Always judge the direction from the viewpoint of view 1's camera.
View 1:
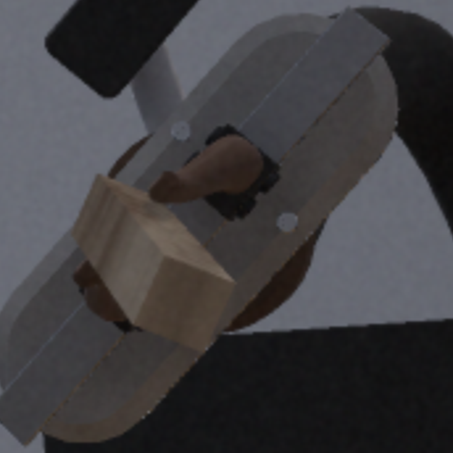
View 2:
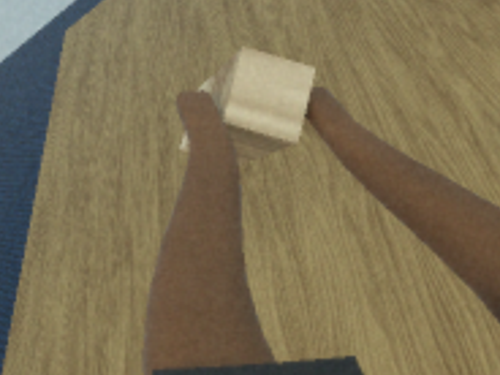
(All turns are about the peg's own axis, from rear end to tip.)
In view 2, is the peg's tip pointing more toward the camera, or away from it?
away
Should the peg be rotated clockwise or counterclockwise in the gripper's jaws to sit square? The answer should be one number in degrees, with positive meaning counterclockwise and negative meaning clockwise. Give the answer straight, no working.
-17
